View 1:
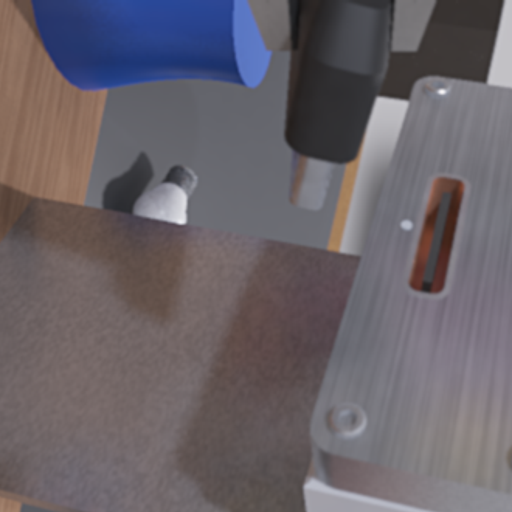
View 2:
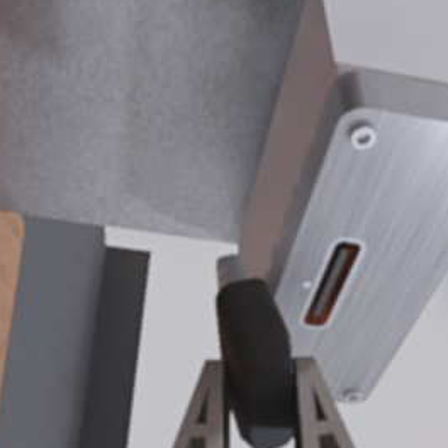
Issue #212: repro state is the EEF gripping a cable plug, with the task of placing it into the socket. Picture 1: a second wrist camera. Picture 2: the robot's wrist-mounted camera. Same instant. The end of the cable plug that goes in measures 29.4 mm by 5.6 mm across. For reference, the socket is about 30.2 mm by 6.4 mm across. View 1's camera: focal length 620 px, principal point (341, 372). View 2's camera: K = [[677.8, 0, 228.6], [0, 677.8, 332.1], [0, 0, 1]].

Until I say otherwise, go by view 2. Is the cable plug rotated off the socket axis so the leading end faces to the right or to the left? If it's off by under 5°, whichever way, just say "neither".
Left

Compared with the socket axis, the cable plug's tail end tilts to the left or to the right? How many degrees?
Right, 15°

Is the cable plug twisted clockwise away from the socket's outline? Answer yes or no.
No

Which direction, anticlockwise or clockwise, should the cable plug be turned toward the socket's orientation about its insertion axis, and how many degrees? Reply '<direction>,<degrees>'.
clockwise,14

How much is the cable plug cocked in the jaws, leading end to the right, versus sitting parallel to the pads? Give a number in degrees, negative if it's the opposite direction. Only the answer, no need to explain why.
-15

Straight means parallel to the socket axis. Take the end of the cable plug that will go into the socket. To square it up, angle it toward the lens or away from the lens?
Toward the lens

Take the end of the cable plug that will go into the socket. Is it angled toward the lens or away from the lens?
Away from the lens

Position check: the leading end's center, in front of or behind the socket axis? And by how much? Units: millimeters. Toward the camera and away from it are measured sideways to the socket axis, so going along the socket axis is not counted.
In front, 8.9 mm

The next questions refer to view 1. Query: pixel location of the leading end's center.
(307, 154)

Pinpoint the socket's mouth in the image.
(438, 231)

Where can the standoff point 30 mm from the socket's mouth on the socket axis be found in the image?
(465, 80)

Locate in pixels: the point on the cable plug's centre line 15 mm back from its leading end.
(327, 74)

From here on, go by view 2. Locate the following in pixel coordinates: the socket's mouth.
(330, 286)

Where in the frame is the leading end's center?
(231, 303)

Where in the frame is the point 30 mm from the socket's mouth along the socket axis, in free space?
(343, 387)

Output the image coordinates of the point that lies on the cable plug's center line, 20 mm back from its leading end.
(255, 368)

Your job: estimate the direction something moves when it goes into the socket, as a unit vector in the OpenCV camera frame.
[0.00, -0.77, 0.64]

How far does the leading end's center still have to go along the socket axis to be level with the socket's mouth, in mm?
11.2 mm

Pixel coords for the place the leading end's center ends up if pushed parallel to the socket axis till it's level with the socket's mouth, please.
(231, 268)

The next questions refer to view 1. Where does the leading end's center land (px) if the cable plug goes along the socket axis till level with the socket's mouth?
(310, 203)

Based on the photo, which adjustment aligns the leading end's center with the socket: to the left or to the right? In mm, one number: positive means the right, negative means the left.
24.4

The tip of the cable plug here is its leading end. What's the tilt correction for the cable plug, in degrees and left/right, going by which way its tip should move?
14° right
